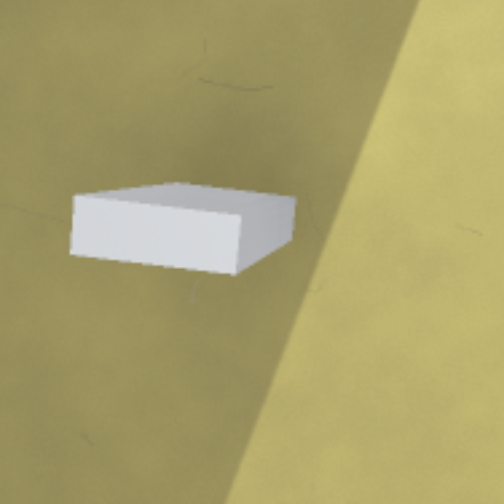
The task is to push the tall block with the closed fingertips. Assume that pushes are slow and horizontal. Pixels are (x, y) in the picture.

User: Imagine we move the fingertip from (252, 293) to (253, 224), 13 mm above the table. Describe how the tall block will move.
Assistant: It slides, and turns counterclockwise by about 30° (seen from above).

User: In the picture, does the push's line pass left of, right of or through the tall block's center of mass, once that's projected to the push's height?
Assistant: Right of it

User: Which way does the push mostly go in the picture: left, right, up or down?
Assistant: up
